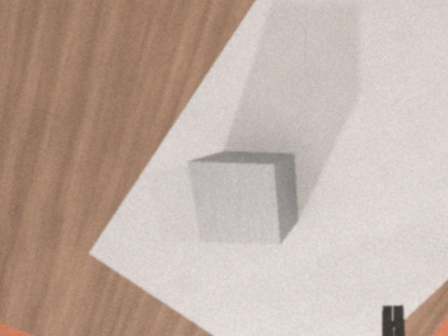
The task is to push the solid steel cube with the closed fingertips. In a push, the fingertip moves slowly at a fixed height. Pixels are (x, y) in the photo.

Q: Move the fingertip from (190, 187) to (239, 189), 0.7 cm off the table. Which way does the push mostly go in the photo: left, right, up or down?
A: right

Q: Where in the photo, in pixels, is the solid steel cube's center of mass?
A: (250, 195)

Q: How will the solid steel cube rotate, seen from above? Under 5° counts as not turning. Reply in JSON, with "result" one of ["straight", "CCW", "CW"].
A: {"result": "straight"}
